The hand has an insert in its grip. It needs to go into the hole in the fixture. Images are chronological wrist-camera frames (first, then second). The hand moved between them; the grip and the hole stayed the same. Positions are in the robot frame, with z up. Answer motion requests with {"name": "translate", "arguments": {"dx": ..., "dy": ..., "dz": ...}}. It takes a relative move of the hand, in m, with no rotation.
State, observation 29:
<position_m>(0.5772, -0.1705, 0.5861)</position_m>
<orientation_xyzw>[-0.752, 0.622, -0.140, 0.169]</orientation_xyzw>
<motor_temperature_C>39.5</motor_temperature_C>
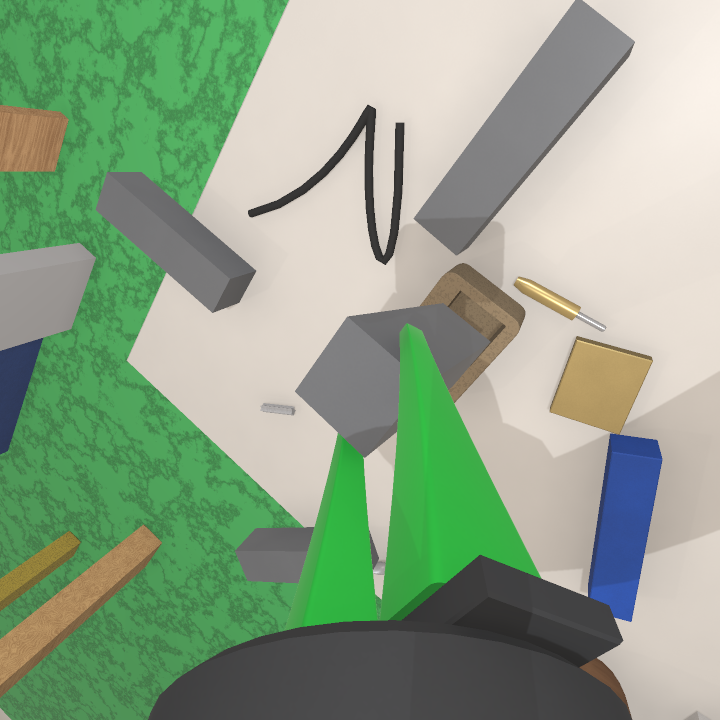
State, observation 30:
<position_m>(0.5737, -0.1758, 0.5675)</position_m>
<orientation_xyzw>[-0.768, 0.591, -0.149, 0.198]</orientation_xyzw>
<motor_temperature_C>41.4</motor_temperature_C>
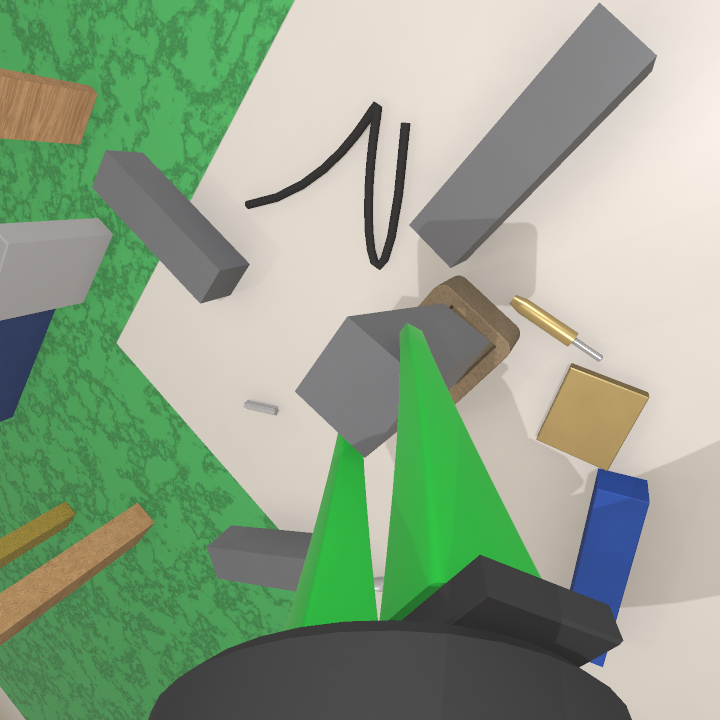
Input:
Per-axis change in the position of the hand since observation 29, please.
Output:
(-0.0035, -0.0053, -0.0186)

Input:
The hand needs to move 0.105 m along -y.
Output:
{"name": "translate", "arguments": {"dx": 0.0000, "dy": -0.1050, "dz": 0.0000}}

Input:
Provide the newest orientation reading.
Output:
[-0.768, 0.591, -0.149, 0.198]
